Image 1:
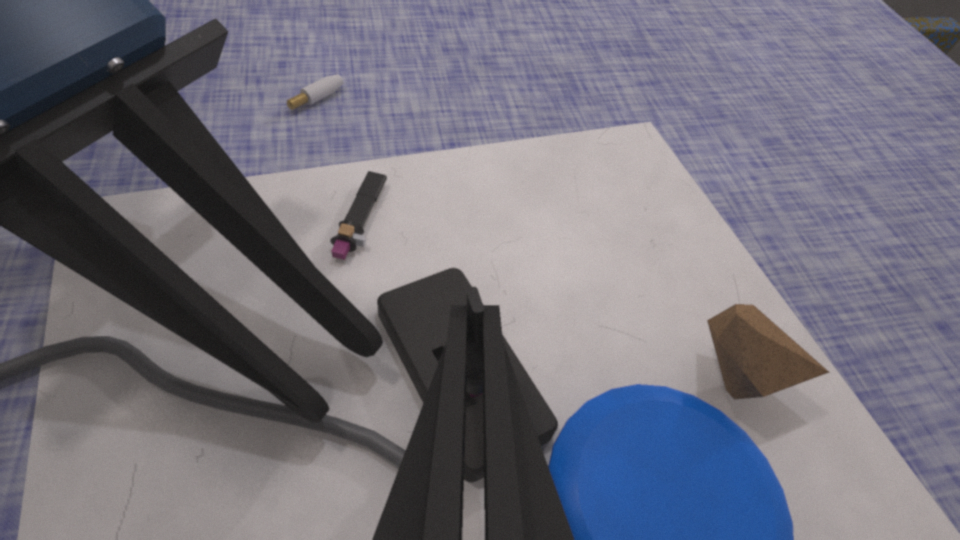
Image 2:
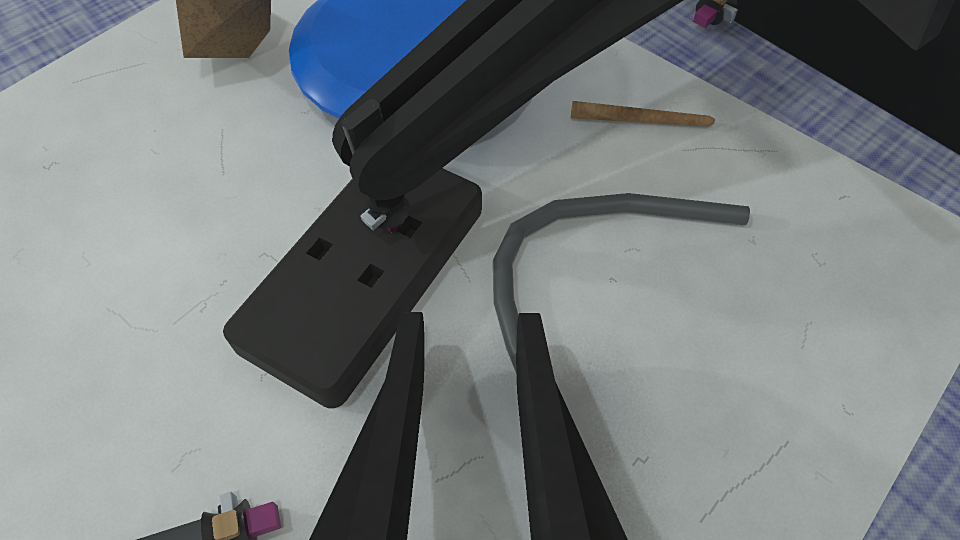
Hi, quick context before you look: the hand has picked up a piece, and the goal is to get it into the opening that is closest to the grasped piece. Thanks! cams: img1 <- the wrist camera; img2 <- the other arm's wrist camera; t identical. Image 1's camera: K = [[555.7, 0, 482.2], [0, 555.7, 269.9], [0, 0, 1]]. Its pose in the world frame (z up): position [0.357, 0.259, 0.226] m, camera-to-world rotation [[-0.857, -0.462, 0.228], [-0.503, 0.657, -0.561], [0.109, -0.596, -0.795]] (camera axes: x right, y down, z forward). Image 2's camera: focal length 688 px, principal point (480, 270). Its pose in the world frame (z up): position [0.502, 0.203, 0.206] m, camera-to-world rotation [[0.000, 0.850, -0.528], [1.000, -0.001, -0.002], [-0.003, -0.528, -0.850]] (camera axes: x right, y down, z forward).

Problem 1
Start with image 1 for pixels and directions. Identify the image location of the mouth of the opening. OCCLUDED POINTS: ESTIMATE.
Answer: (465, 398)

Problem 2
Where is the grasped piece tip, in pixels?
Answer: (474, 389)

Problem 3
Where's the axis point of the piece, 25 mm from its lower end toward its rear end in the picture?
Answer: (474, 349)

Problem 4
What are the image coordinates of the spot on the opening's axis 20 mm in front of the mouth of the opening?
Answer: (471, 373)

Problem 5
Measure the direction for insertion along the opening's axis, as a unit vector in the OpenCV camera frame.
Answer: [-0.11, 0.60, 0.80]

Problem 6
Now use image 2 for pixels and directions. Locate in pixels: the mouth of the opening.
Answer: (409, 226)

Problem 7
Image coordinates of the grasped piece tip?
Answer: (394, 222)

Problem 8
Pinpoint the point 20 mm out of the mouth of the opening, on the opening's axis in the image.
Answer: (402, 182)

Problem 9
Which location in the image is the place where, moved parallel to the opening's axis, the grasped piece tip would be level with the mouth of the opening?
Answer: (394, 224)

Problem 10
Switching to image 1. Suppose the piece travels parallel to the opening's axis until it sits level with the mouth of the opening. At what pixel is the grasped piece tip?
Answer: (474, 390)

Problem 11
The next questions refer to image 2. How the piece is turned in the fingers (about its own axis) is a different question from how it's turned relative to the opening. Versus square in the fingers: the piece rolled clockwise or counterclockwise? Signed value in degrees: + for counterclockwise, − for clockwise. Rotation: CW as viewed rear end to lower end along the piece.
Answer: 15

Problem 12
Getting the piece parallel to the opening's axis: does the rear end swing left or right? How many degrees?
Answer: Right, 3 degrees

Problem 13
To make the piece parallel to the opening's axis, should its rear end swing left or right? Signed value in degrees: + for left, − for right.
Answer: -3

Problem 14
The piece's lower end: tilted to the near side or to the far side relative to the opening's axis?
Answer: Far side

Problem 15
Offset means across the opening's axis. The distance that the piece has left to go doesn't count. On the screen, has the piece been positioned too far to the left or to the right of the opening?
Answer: It has been positioned too far to the left.

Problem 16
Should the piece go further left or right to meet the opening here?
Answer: right

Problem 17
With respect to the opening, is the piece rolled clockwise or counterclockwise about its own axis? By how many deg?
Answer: Clockwise, 15 degrees

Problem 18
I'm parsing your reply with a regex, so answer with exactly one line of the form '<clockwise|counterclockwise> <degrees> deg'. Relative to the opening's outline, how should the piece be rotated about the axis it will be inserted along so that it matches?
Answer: counterclockwise 15 deg

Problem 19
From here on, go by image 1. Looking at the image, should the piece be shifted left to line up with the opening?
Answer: Yes

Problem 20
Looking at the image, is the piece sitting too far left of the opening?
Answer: No
